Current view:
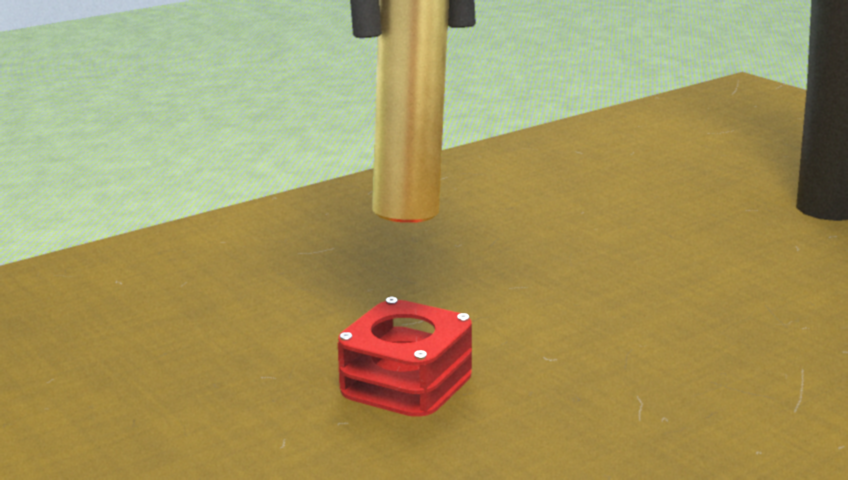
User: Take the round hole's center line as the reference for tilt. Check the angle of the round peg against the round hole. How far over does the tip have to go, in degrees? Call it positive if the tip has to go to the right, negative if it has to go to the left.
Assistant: +3.3°
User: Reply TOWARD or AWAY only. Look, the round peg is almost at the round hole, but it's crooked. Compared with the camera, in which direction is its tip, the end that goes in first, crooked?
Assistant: TOWARD
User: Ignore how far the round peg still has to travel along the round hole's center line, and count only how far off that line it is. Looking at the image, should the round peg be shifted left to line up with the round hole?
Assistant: Yes
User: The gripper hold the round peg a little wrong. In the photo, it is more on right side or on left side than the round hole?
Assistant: Right side
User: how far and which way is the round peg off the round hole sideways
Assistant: 2 mm right
